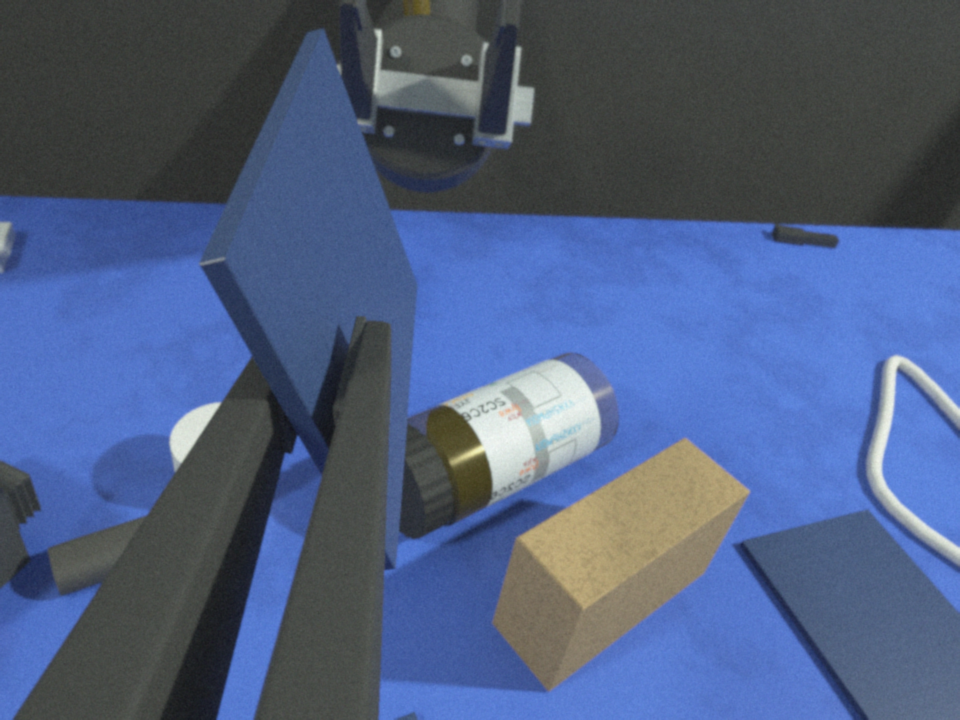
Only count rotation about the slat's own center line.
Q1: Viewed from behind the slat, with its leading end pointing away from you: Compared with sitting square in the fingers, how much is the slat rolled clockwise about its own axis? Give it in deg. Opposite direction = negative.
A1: -17.7

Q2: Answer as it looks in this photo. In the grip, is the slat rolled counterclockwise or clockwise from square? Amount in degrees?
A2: 17.7° counterclockwise

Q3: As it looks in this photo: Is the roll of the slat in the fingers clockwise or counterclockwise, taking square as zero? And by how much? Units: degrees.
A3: 17.7° counterclockwise

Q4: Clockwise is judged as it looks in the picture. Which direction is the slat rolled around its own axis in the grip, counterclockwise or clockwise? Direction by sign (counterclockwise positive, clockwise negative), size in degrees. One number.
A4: +17.7
